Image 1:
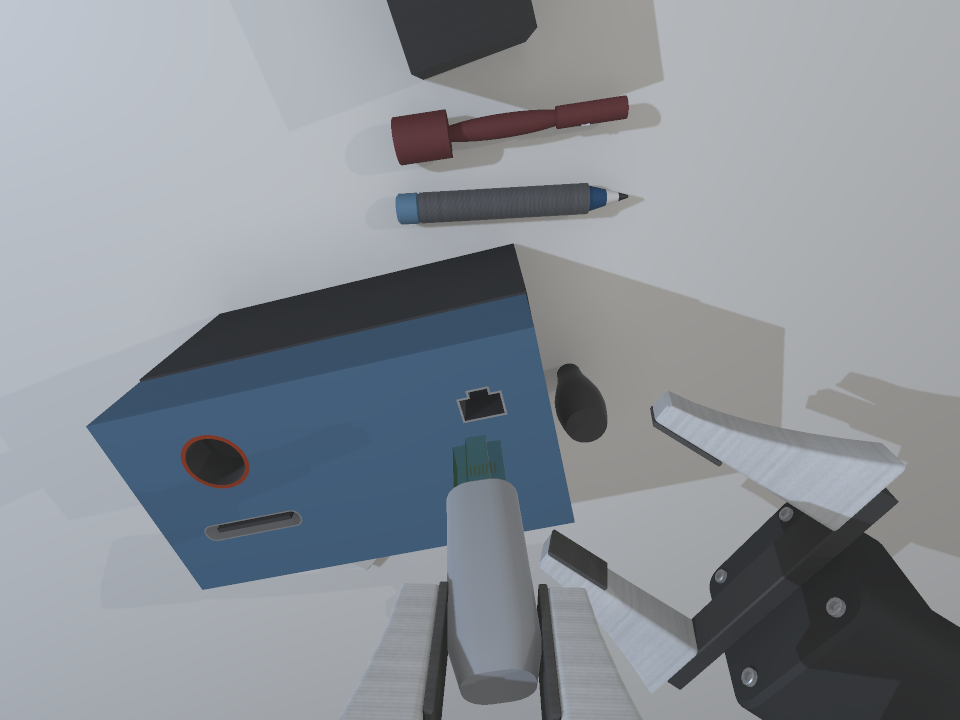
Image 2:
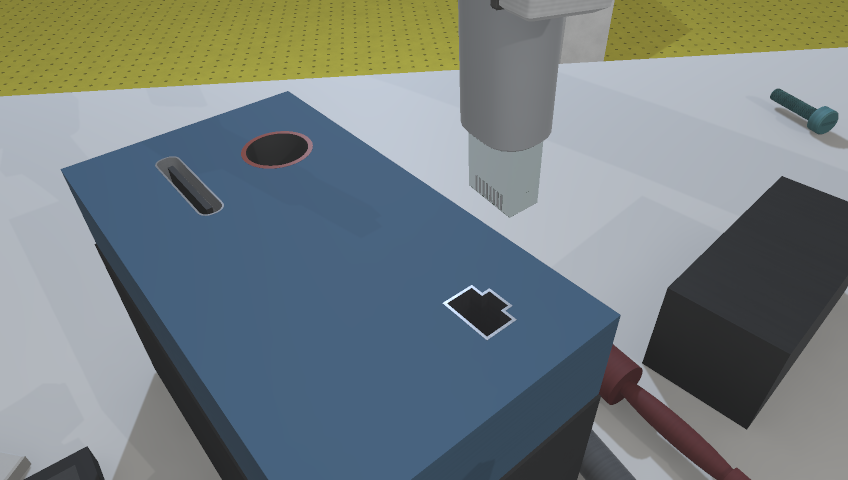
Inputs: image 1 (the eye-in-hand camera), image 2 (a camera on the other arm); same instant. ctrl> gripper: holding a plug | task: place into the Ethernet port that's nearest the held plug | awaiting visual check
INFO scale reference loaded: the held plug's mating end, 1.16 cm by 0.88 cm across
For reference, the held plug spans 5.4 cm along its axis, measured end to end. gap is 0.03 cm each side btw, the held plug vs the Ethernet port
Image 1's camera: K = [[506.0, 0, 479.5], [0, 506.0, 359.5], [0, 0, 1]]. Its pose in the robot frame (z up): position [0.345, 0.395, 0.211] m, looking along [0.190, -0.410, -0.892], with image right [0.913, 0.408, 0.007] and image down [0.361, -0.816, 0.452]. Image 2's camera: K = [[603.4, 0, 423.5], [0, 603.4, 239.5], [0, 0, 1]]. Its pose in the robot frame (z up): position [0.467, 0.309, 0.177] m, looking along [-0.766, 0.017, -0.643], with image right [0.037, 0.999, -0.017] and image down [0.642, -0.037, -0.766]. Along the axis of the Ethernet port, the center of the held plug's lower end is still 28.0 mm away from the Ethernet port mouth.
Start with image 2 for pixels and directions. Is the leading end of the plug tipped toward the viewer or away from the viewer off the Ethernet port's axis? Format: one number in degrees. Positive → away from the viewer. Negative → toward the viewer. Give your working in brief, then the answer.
If it were straight, the plug would be seen about 54° from end-on
It's seen about 50° from end-on
Its rear end leans 54 - 50 = 4° toward the viewer, so its leading end points away from the viewer
=> 4

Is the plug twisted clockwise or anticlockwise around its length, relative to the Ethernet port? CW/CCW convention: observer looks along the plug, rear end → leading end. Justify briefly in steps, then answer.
Across its leading end, its midline runs from (483,204) to (520,185)
Matched to the Ethernet port, that would run from (485,205) to (519,184)
So it's rolled about 5° clockwise
=> Clockwise

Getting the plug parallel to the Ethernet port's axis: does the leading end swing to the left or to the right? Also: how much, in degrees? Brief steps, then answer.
Leading end at (502,194)
30 mm back along its center line: (508,41)
If it were straight, that would be at (515,34)
The difference has a component of 6.2 px to the left
At about 6.67 px/mm, that's 6.2 / 6.67 = 0.9 mm
Its rear end leans asin(0.9 / 30) = 2° that way, so its leading end points to the right
=> 2° left

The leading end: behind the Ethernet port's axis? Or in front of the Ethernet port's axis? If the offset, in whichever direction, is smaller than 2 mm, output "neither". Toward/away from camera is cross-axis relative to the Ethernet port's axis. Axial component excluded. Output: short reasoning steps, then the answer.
Image 2: leading end at (502,194), Ethernet port at (479,311)
Image 1: leading end at (478,453), Ethernet port at (482,406)
Let g be the gap along the axis, d the offset away from image 2's camera, and s the offset to the right in image 2
s ≈ 2.9 mm
In image 2 it looks 21.7 mm out along the axis: 0.69 g + 0.73 d - 0.01 s = 21.7
In image 1 it looks 11.2 mm out along the axis: 0.53 g - 0.48 d - 0.7 s = 11.2
Solving: g = 28.0 mm, d = 3.3 mm
=> Behind
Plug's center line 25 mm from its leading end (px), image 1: (485,536)
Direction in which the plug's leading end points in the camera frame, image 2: [0.06, 0.71, 0.70]
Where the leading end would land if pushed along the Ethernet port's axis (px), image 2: (493,300)
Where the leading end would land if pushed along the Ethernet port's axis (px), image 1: (477,394)

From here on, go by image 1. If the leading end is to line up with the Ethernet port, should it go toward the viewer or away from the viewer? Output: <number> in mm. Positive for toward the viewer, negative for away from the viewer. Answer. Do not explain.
-4.3

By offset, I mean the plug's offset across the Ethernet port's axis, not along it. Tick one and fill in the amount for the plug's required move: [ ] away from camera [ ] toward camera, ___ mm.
Away from camera, 4.3 mm
